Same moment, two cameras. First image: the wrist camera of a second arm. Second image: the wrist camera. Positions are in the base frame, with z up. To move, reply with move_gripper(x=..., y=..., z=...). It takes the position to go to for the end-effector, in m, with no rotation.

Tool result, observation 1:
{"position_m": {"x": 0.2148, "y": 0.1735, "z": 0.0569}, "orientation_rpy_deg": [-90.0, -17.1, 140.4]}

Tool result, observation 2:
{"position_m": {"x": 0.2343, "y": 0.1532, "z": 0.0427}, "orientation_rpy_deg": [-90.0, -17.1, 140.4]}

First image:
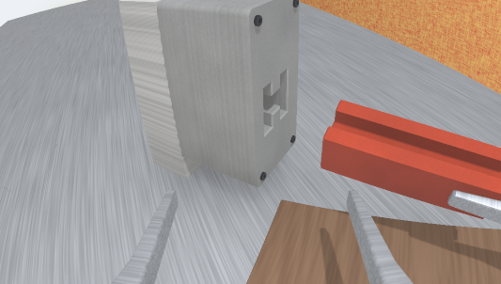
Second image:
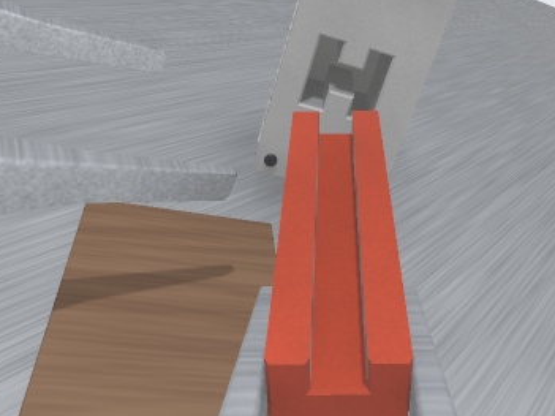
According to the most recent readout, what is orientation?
[-90.0, -17.1, 140.4]

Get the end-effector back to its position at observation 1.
move_gripper(x=0.2148, y=0.1735, z=0.0569)
